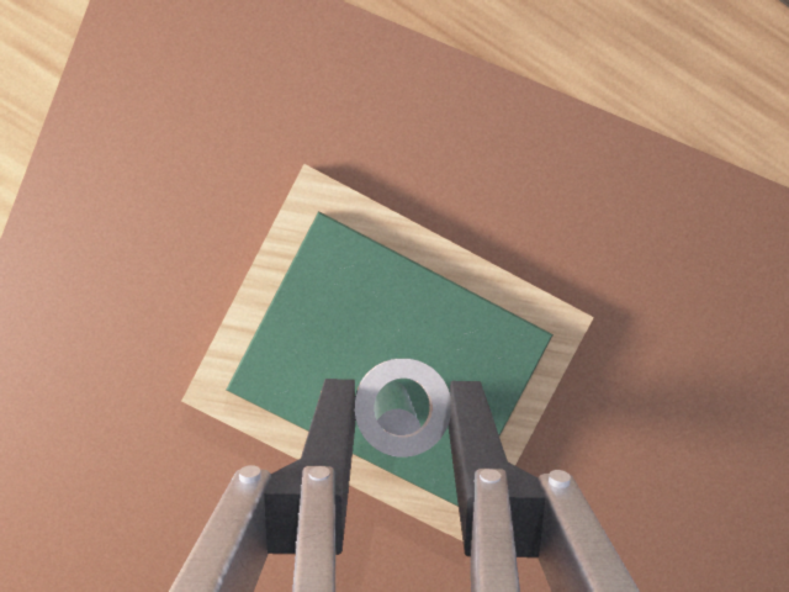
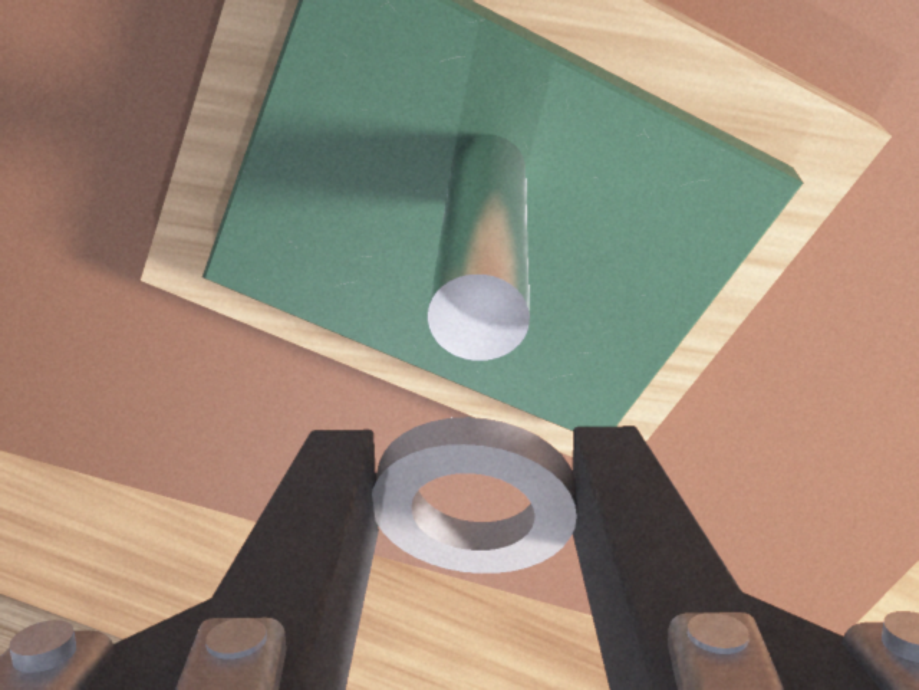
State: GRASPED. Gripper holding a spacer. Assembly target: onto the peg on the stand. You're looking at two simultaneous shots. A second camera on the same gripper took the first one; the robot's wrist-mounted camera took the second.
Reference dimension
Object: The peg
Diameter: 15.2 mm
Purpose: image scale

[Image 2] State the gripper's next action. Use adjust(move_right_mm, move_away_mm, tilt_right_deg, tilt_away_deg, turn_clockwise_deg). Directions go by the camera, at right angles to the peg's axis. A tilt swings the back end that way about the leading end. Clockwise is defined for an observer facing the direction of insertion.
adjust(-1.0, -12.8, 2, -8, 0)
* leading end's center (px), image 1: (401, 406)
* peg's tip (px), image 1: (397, 432)
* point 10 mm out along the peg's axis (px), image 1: (399, 440)
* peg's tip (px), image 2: (478, 318)
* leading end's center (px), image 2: (475, 484)
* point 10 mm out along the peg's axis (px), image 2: (476, 357)
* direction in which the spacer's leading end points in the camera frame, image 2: [0.10, -0.66, 0.74]
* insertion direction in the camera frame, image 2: [0.05, -0.56, 0.82]
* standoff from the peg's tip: 22 mm
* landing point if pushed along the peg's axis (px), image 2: (481, 387)
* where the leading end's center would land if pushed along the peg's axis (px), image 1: (397, 392)
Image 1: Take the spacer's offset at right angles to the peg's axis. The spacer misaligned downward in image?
No
